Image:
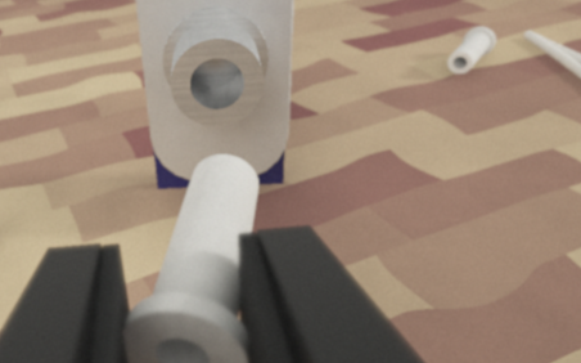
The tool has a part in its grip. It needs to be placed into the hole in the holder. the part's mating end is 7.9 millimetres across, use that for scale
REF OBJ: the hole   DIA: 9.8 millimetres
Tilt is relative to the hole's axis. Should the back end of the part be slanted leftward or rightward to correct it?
It should be slanted rightward.
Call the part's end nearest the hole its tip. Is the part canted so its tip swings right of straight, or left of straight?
Right
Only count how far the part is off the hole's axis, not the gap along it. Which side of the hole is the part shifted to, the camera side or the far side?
The camera side, 3.2 mm.
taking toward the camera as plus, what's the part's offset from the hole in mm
+3.2 mm
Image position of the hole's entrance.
[217, 84]
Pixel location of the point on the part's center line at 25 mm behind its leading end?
[183, 350]
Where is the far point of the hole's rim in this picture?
[218, 109]
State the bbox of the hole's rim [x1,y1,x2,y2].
[190, 58, 244, 109]
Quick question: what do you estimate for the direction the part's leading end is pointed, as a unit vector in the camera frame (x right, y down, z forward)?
[0.22, -0.55, 0.80]
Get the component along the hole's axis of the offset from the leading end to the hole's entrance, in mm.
38.3 mm
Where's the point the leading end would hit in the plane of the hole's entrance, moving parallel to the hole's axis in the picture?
[216, 67]
